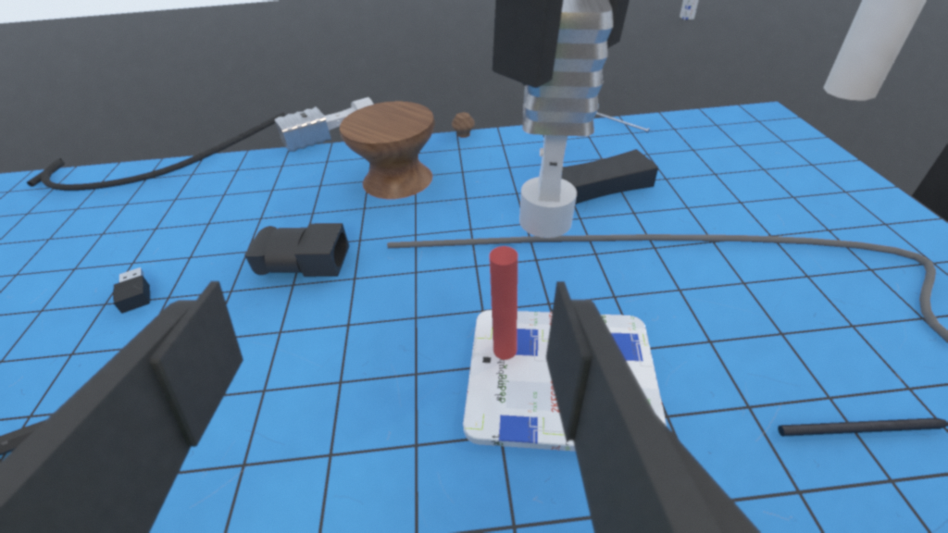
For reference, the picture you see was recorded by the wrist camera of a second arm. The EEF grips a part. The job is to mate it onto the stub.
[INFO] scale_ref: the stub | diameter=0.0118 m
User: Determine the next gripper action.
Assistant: Swing the part's top 2° left, pivoting on its leading end. Move the part 16.9 mm left and 17.3 mm toward the camera. Then slide it straight on.
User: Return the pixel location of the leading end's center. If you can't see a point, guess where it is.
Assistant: (545, 221)
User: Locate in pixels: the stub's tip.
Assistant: (503, 255)
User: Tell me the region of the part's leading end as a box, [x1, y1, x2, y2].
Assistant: [519, 206, 571, 238]
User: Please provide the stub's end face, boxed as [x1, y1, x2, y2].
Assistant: [489, 246, 518, 265]
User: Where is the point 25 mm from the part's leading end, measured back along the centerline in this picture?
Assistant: (551, 170)
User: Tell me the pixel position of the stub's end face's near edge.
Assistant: (502, 265)
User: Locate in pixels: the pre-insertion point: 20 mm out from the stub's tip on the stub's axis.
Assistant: (503, 215)
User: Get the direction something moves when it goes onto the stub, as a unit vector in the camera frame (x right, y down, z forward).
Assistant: [0.05, 0.74, 0.67]
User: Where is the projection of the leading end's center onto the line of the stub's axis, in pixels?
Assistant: (503, 246)
